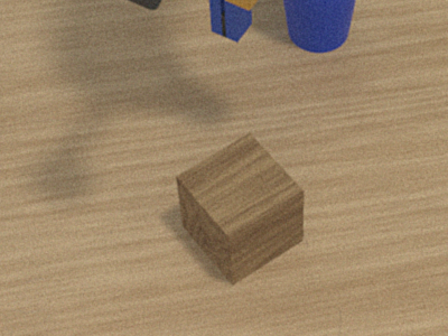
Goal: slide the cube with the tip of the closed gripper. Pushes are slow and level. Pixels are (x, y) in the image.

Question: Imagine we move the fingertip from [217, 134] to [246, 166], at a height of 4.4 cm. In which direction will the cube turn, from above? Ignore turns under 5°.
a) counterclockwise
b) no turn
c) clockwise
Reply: c
